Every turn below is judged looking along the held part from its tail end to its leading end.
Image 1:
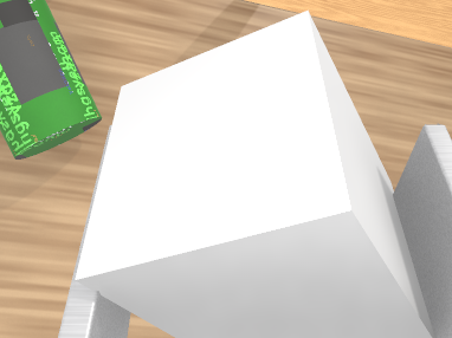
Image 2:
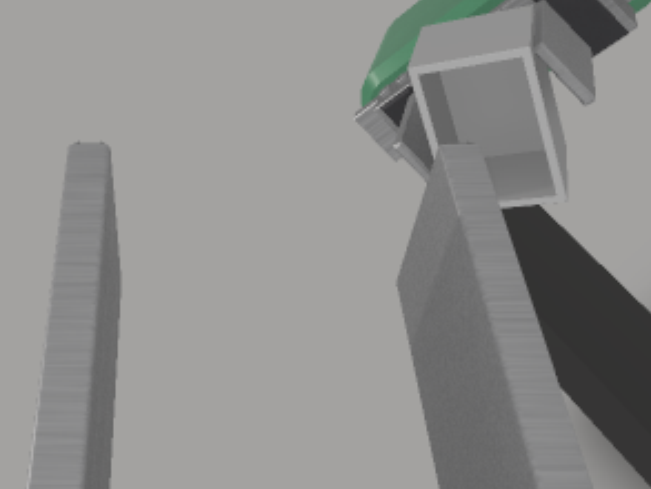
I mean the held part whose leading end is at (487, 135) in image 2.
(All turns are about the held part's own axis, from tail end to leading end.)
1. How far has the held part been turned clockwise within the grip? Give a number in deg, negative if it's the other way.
-27.6
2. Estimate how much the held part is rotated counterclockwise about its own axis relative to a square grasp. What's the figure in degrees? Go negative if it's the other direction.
27.6
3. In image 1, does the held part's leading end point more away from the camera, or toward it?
Away
